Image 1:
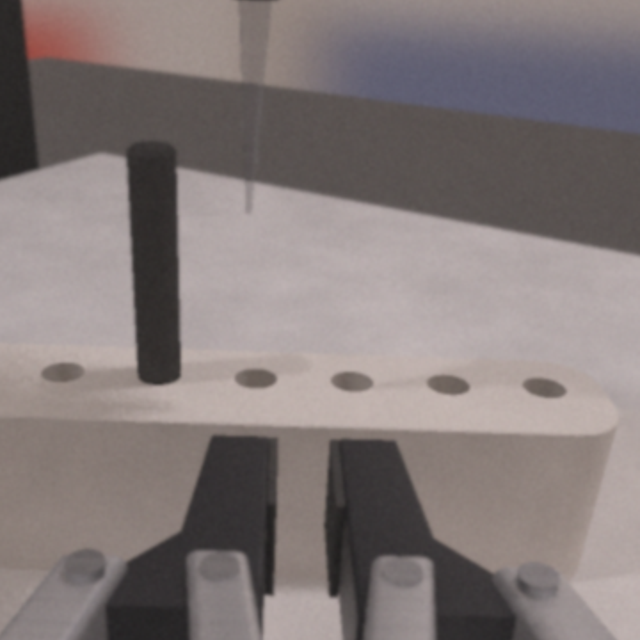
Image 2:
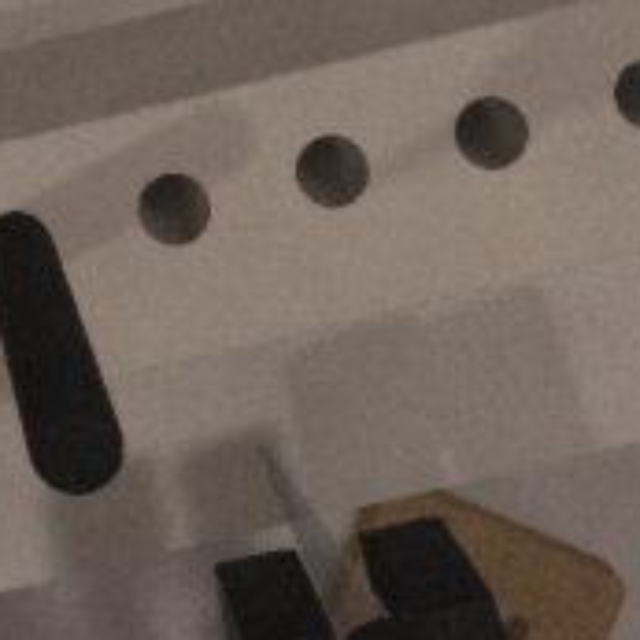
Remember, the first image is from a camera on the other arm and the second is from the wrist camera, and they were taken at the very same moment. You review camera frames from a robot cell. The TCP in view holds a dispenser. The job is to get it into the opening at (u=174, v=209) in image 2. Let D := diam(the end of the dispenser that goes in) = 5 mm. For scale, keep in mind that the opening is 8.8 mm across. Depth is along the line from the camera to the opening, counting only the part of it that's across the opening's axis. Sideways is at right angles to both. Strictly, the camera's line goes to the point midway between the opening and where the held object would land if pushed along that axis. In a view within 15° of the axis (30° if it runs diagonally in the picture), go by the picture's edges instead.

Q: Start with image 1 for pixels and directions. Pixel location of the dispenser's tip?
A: (248, 213)
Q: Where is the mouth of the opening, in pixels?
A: (255, 378)
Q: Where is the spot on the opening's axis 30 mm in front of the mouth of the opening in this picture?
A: (259, 235)
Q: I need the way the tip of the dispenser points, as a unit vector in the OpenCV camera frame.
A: [-0.04, 0.89, 0.45]
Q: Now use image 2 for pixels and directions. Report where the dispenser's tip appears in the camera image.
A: (262, 446)
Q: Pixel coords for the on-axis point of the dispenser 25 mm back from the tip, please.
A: (350, 603)
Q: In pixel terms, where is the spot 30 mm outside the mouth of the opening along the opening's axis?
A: (240, 323)
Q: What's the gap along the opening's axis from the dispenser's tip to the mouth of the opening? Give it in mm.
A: 36.6 mm
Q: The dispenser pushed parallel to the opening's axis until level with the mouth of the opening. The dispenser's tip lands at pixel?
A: (176, 283)
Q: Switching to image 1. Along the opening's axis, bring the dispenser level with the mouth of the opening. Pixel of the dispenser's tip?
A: (244, 398)
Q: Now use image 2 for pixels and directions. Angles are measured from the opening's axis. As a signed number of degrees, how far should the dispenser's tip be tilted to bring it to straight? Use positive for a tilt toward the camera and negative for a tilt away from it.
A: +2°
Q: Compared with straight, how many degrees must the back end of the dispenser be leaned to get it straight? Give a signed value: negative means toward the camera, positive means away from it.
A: +2°
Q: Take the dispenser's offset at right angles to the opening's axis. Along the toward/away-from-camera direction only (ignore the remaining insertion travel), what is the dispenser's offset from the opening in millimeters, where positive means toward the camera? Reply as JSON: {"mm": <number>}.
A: {"mm": -7.8}
